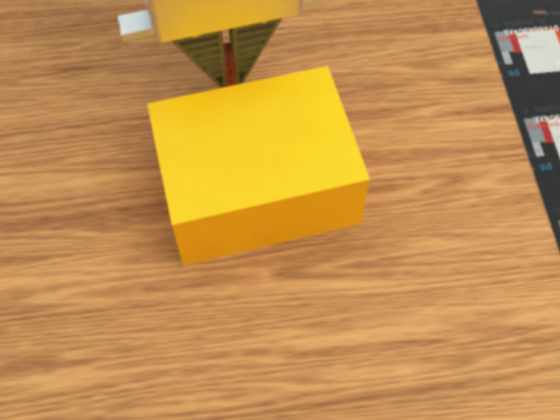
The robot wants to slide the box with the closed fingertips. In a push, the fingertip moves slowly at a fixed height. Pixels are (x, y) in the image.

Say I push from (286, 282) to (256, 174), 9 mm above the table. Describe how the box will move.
It slides along with almost no turn.
